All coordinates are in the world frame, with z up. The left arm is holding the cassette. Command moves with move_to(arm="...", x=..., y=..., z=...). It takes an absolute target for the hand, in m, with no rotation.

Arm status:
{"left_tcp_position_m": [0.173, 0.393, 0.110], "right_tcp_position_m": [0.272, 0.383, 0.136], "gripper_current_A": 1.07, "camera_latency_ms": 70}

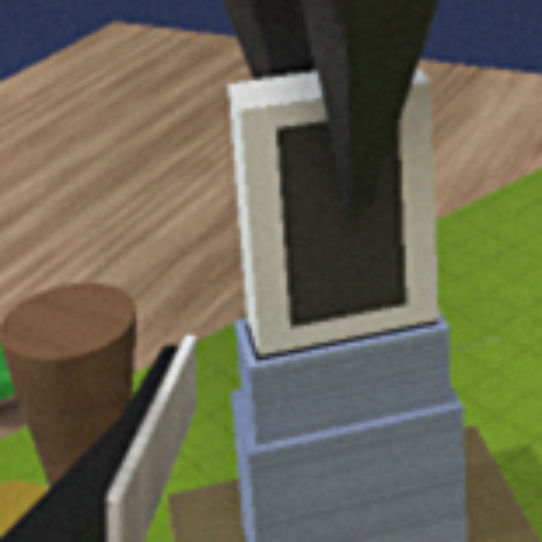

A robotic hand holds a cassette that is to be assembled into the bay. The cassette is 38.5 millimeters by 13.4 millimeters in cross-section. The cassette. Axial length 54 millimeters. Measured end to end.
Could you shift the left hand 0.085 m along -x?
move_to(arm="left", x=0.088, y=0.393, z=0.110)
